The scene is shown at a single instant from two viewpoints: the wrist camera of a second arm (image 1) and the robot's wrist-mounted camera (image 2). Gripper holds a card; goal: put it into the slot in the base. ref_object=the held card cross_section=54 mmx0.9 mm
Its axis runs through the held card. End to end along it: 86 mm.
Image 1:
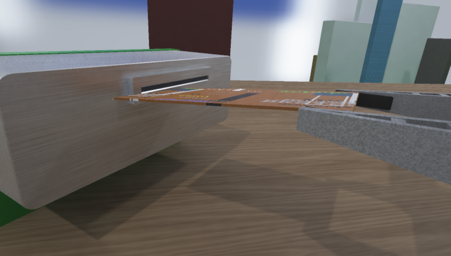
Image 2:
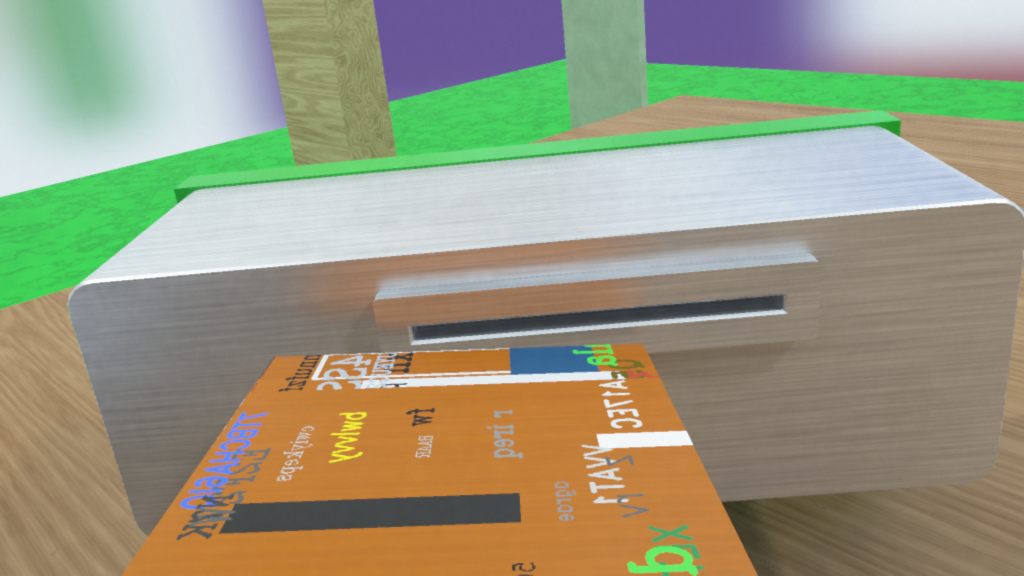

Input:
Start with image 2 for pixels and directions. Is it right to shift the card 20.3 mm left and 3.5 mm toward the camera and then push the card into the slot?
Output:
No. That move goes the wrong way. Tilt the card's rear end 2 deg left and 7 deg away from the camera, pivoting on its tip. Twist it 4 deg counterclockwise, as seen from its rear end. Shift the card 20.3 mm right and 3.5 mm toward the camera. Then slide it straight in.
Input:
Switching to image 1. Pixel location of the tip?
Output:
(159,92)
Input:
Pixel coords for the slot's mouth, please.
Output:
(180,82)
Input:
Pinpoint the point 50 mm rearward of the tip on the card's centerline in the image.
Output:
(256,96)
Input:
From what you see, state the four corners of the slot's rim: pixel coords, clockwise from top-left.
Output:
(141,87), (208,75), (208,79), (142,92)
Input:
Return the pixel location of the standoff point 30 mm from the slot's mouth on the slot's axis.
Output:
(227,91)
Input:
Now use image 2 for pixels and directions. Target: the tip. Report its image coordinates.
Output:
(459,352)
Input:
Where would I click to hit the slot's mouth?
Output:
(596,319)
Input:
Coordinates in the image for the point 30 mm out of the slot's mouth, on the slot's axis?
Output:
(615,425)
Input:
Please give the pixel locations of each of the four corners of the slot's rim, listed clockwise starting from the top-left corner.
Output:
(411,327), (784,296), (783,310), (413,342)
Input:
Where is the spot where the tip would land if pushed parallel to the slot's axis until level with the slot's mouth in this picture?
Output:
(460,341)
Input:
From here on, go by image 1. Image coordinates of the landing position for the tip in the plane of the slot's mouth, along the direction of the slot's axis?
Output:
(153,91)
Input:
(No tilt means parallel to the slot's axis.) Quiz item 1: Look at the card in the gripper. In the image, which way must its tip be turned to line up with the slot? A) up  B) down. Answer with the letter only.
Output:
A
